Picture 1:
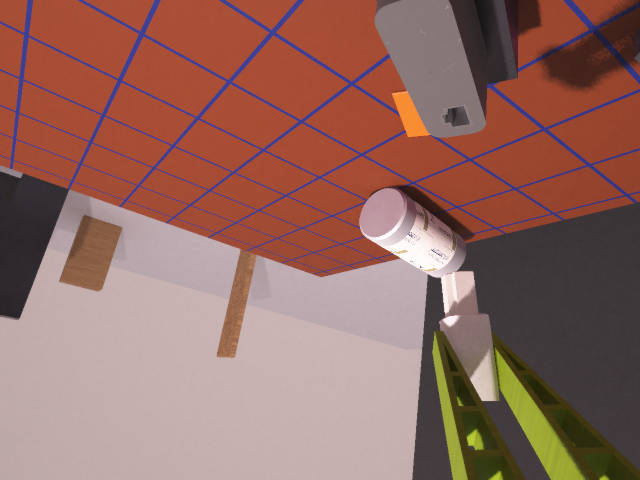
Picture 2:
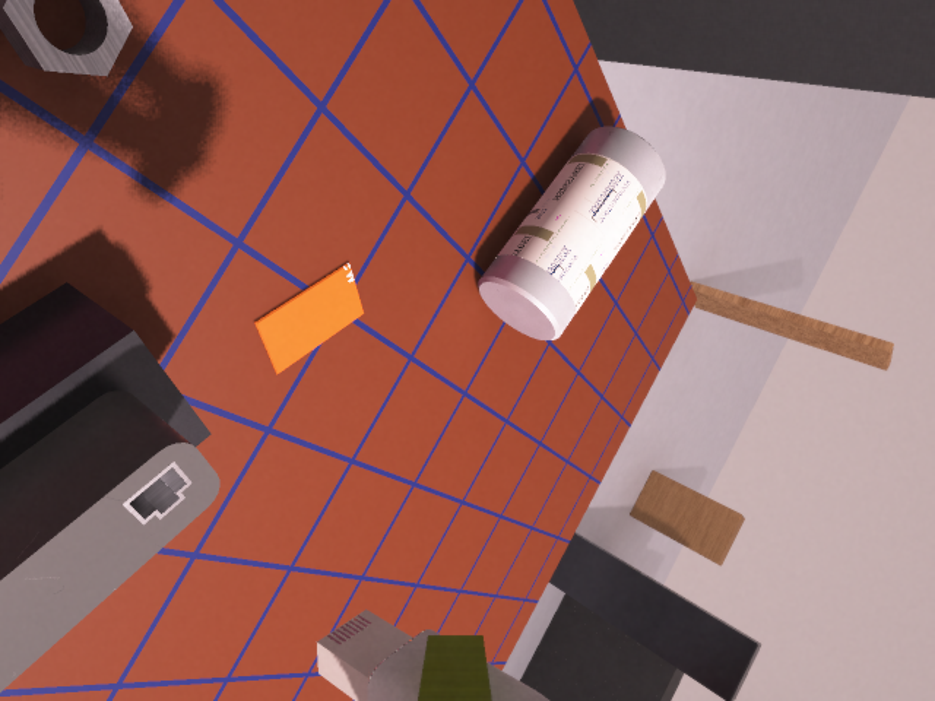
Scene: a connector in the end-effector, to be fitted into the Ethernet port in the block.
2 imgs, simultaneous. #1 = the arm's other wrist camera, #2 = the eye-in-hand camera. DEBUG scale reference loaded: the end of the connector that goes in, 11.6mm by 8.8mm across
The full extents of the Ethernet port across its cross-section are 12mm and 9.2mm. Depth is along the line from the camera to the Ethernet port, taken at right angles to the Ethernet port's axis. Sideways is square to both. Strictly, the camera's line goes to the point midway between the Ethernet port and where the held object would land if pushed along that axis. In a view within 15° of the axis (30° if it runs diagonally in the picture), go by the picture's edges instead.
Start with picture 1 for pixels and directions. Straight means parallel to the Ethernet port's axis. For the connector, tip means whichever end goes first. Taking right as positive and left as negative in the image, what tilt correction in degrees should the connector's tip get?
9°

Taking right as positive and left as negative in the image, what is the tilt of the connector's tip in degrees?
-9°

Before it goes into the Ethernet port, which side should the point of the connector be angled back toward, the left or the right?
It should be angled back toward the right.

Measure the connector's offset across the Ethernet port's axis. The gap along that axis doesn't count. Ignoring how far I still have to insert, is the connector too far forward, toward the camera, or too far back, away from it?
It's too far back.

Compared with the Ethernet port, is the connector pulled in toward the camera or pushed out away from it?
Pushed out

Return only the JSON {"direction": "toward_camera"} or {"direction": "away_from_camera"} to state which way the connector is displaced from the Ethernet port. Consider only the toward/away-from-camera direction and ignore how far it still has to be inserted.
{"direction": "away_from_camera"}

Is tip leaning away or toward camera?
toward

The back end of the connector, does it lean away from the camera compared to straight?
Yes

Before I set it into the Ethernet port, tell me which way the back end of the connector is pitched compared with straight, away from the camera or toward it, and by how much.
Away from the camera by 4°

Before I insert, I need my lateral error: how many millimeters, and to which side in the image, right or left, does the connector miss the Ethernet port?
3 mm, right
